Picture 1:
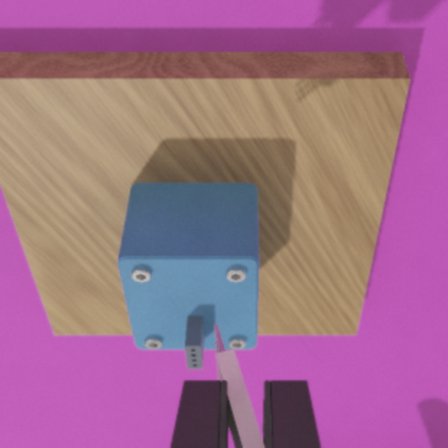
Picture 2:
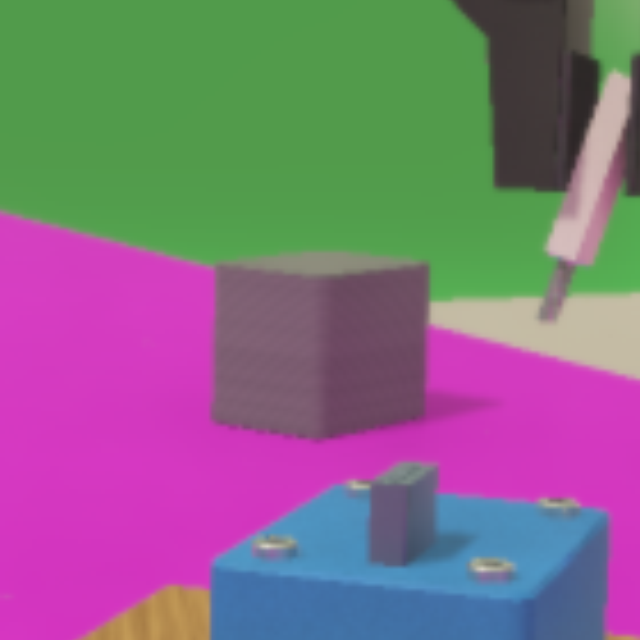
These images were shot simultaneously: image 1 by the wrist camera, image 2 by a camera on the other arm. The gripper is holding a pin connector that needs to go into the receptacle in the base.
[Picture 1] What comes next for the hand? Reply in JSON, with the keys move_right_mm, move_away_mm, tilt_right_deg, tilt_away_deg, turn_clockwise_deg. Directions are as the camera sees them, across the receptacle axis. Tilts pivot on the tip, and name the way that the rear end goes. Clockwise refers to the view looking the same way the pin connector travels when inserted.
{"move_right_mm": -4.9, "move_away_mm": 32.1, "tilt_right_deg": -15, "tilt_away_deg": 9, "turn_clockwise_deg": 0}
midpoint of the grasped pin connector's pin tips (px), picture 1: (216, 337)
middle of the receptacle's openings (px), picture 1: (194, 358)
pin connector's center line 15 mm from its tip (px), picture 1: (235, 402)
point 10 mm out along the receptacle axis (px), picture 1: (191, 397)
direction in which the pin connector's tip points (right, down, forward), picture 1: [-0.28, -0.52, 0.81]
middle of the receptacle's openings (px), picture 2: (405, 473)
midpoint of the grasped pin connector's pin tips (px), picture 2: (546, 321)
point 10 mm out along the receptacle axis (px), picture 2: (408, 376)
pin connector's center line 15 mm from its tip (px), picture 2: (591, 197)
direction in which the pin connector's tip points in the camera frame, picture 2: [-0.34, 0.94, 0.06]
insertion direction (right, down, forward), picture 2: [-0.04, 0.99, 0.11]
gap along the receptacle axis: 12.4 mm
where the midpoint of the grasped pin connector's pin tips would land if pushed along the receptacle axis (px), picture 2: (541, 428)
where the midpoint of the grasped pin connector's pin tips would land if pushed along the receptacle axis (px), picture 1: (218, 286)

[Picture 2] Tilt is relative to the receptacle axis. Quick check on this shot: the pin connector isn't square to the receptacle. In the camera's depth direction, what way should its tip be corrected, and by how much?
Away from the camera, 4°

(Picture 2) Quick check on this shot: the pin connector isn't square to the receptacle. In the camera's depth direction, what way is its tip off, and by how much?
Toward the camera, 4°

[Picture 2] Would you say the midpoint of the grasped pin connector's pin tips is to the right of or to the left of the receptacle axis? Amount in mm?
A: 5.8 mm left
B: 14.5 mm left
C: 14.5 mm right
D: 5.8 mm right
C
